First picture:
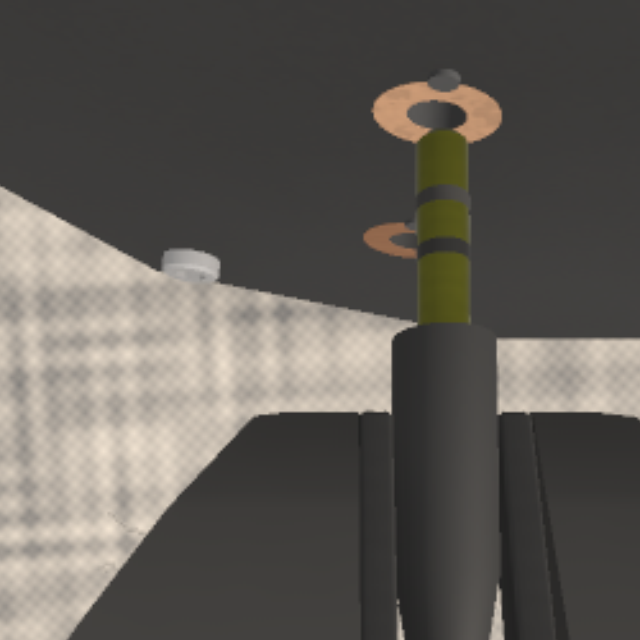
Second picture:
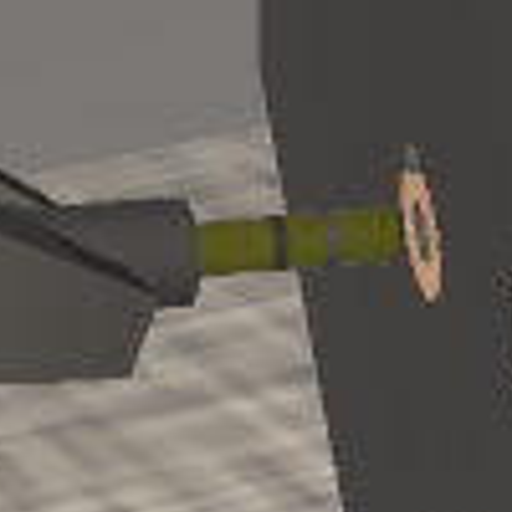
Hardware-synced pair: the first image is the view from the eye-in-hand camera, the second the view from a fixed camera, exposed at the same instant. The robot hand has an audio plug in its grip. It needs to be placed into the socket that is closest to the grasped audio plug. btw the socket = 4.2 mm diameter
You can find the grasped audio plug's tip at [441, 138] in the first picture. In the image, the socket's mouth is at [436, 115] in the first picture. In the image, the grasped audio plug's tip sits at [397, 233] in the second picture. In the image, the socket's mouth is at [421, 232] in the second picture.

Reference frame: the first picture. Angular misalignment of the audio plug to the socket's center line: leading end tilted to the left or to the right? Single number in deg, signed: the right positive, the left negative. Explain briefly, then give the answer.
Leading end at [441, 138]
30 mm back along its center line: [446, 583]
If it were straight, that would be at [402, 582]
The difference has a component of 42.1 px to the right
At about 15.14 px/mm, that's 42.1 / 15.14 = 2.8 mm
Its rear end leans asin(2.8 / 30) = 5° that way, so its leading end points to the left
Final answer: -5
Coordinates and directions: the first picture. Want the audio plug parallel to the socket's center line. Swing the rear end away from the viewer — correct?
yes
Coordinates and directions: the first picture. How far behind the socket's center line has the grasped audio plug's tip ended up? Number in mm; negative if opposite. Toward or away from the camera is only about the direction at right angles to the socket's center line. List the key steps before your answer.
The first picture: leading end at [441, 138], socket at [436, 115]
The second picture: leading end at [397, 233], socket at [421, 232]
Let g be the gap along the axis, d the offset away from the first picture's camera, and s the offset to the right in the first picture
s ≈ 0.5 mm
In the first picture it looks 1.4 mm out along the axis: 0.9 g + 0.43 d = 1.4
In the second picture it looks -0.2 mm across the axis (down is positive): 0.97 d + 0.25 s = -0.2
Solving: g = 1.7 mm, d = -0.3 mm
Final answer: -0.3
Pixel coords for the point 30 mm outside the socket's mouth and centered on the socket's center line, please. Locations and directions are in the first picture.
[398, 557]
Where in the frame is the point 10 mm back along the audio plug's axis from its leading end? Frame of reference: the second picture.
[246, 246]
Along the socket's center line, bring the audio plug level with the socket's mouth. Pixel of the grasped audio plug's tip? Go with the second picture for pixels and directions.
[422, 229]
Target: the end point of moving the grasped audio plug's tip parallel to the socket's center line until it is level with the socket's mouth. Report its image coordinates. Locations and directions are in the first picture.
[444, 113]
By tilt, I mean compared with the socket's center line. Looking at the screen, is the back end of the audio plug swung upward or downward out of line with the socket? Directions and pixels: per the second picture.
upward
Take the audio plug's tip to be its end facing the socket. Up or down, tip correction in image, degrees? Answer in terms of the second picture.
Up 5°
